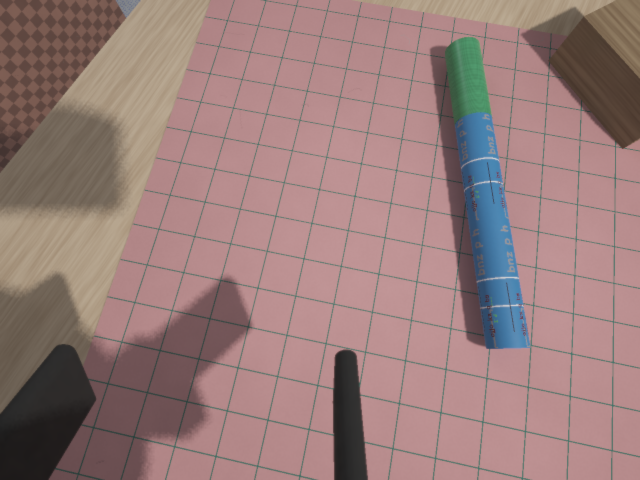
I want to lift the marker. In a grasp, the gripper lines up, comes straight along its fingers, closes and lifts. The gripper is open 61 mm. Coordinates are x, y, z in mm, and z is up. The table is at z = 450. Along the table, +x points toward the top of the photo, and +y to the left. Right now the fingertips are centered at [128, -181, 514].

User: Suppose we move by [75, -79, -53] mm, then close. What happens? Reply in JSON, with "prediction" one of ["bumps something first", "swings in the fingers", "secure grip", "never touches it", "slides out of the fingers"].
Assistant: {"prediction": "secure grip"}

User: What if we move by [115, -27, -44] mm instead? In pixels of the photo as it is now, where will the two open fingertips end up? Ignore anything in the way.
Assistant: [250, 88] and [390, 90]

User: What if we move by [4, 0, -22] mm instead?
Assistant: [132, 355] and [331, 359]
